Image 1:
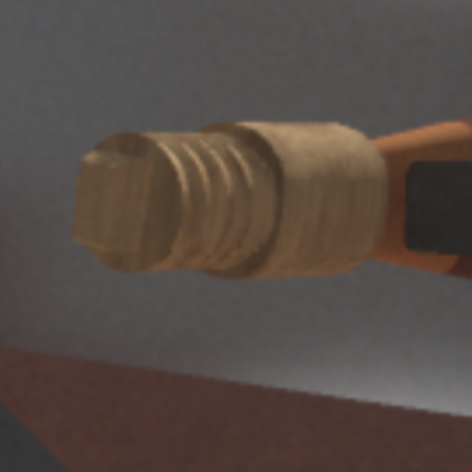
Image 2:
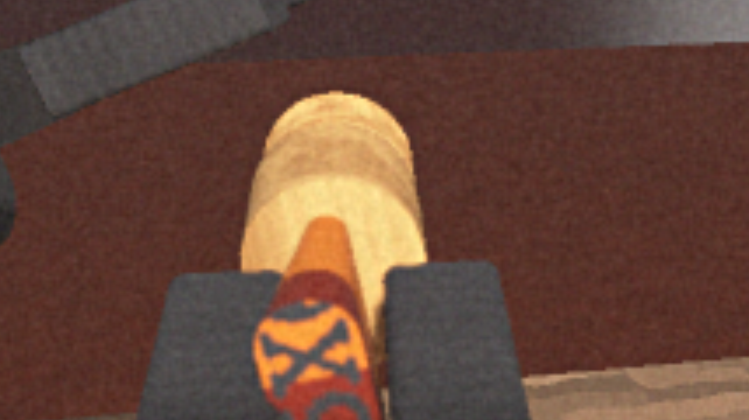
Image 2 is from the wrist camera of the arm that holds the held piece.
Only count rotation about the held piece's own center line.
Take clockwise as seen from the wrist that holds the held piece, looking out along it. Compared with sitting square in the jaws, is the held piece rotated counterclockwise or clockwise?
counterclockwise
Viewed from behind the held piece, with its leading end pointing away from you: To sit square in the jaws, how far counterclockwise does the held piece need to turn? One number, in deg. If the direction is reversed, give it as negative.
-9
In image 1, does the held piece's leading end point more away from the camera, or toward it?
toward
